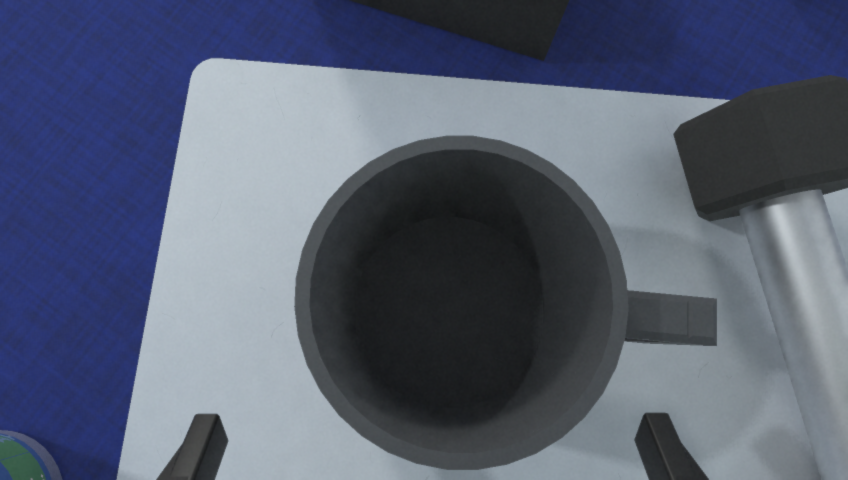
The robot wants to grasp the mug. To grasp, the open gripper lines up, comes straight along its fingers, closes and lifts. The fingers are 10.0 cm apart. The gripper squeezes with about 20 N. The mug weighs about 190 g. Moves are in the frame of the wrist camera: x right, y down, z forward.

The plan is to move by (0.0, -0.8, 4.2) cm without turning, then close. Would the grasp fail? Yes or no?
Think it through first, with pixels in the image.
Open fingertips: (273, 354) and (584, 353)
Their height above the table: 2.6 cm
Way in: clear.
The fingers overlap it by 3.6 cm from their tips.
Width at the pads: 7.0 cm
Once gripped, the pads press on it about 20° from head-on.
Weight: about 190 g
Center of mass: (471, 306)
The pads can hold that.
Answer: No
